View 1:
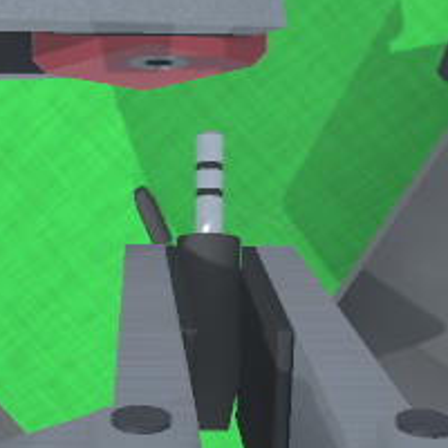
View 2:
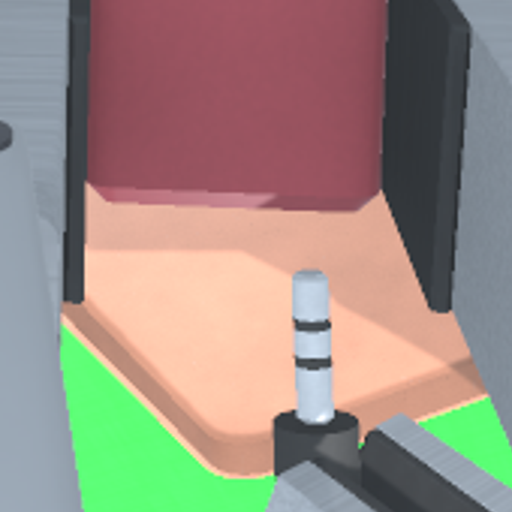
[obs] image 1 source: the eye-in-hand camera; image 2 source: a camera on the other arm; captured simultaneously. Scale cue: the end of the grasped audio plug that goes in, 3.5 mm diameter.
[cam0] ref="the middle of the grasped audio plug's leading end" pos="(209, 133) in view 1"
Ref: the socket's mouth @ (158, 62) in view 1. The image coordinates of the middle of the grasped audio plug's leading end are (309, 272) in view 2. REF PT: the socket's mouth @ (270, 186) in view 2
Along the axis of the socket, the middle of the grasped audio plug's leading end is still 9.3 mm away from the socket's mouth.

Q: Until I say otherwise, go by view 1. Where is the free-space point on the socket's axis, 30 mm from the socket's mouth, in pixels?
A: (157, 292)
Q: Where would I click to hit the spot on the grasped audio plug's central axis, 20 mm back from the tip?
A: (208, 285)
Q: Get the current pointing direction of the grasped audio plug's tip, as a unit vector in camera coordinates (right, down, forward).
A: [0.03, -0.98, 0.22]
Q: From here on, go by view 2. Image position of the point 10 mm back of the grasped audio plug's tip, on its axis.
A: (314, 378)
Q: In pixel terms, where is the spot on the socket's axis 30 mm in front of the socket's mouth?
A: (258, 505)
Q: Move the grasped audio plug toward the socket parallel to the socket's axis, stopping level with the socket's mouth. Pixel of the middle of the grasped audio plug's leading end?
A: (313, 175)
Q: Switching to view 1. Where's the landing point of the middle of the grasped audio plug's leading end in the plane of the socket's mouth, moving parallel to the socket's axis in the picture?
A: (209, 62)
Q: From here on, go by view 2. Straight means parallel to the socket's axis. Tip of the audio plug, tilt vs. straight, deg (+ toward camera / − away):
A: -4.3°
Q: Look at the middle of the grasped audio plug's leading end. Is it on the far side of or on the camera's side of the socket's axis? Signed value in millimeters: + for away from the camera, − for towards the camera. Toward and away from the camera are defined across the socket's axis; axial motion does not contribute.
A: 5.4
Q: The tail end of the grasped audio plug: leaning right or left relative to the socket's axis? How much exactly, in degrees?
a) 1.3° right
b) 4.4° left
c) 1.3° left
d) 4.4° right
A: d
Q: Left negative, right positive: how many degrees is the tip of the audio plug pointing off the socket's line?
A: -4.4°
